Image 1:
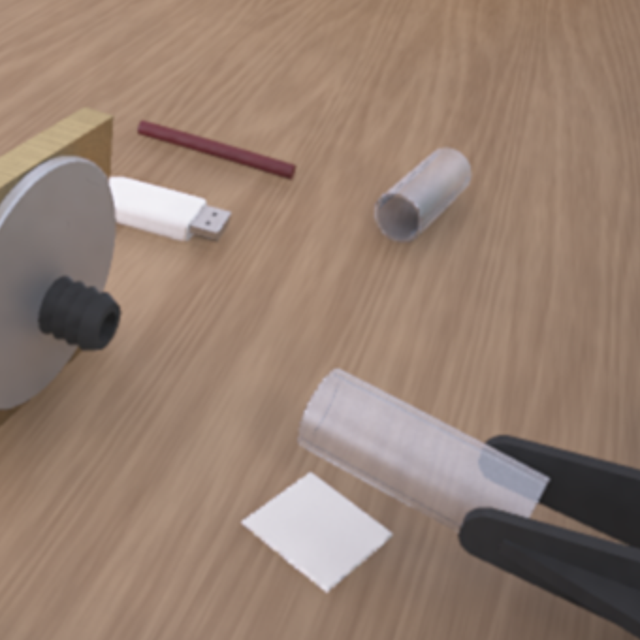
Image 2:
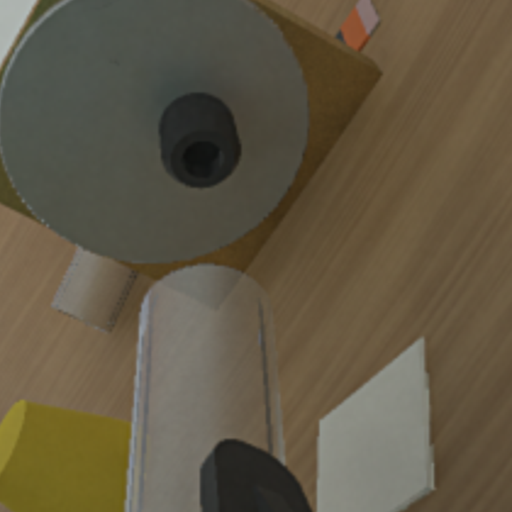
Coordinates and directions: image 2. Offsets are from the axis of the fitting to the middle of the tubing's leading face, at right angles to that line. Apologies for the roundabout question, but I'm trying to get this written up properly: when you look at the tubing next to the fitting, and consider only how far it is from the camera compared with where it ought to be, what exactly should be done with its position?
Move it farther from the camera
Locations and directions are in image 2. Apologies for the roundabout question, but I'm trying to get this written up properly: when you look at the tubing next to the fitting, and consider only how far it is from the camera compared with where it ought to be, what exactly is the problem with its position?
It's too close to the camera
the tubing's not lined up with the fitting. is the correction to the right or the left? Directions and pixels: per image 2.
to the right
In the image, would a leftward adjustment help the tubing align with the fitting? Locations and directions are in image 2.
No
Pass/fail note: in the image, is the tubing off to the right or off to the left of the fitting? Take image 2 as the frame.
Off to the left
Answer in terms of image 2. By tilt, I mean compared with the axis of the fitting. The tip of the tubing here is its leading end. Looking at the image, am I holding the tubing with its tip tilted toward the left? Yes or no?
No
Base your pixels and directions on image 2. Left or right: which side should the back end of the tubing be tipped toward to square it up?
Right
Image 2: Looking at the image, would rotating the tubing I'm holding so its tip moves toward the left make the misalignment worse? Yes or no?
No
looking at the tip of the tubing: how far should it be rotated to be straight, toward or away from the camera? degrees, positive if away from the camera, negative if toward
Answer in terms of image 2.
+5°
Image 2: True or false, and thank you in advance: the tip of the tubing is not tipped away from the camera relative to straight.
True
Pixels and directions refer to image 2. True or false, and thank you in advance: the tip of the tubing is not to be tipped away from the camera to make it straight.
False
